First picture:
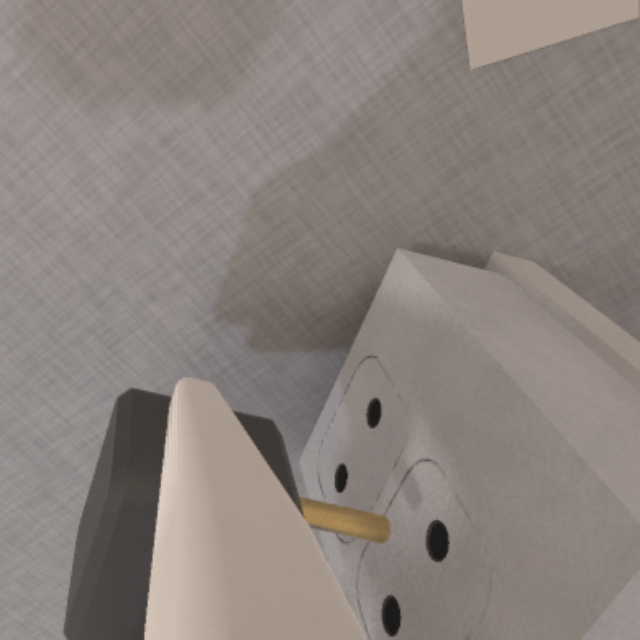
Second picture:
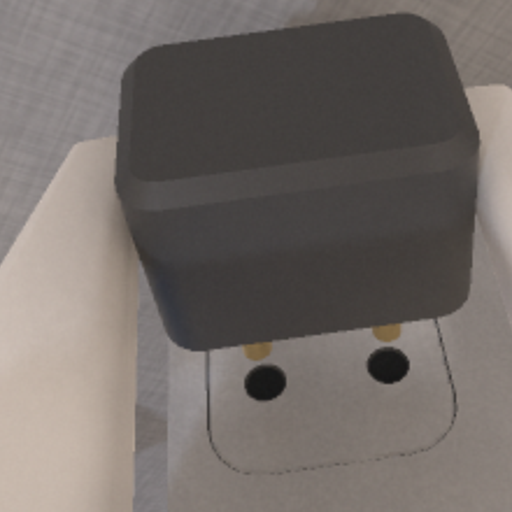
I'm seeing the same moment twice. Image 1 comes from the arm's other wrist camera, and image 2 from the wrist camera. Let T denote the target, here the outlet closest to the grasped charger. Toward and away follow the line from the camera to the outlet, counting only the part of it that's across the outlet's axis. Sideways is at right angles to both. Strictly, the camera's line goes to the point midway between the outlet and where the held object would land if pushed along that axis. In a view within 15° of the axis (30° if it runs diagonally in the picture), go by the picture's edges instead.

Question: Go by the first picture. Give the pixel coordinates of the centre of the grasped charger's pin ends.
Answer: (363, 569)
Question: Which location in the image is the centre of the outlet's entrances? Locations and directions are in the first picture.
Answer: (413, 579)
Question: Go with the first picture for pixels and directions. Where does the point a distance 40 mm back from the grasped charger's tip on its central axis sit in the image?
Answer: (137, 521)
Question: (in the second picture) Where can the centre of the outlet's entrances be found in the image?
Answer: (326, 373)
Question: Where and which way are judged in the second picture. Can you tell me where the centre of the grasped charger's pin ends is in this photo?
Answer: (322, 340)
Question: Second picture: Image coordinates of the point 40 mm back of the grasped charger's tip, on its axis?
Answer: (295, 143)
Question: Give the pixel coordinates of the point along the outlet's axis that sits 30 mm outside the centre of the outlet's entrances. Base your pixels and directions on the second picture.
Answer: (309, 249)
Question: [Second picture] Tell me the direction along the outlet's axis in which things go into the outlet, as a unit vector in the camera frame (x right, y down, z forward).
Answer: [0.09, 0.70, 0.71]
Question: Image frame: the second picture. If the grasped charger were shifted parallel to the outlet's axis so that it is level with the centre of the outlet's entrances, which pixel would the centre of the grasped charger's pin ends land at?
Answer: (327, 374)
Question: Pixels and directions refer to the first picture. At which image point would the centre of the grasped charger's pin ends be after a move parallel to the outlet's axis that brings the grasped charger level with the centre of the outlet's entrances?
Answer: (413, 579)
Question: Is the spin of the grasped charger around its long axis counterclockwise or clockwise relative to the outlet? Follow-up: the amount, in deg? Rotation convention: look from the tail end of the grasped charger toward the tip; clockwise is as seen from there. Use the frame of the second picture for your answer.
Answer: 0 degrees
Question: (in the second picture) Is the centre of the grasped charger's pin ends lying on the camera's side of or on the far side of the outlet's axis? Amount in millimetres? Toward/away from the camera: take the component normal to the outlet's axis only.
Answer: Camera's side, 0.1 mm
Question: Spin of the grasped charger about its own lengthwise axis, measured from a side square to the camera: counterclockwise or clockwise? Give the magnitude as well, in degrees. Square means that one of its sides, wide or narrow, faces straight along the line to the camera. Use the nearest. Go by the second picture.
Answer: 0 degrees
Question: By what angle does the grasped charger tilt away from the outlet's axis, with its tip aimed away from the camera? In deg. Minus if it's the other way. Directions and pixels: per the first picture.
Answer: 0
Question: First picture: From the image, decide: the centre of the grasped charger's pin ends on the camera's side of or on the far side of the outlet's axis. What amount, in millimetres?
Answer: Camera's side, 0.1 mm
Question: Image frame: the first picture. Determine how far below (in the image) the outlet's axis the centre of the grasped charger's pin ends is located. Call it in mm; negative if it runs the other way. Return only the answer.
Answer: +0.1
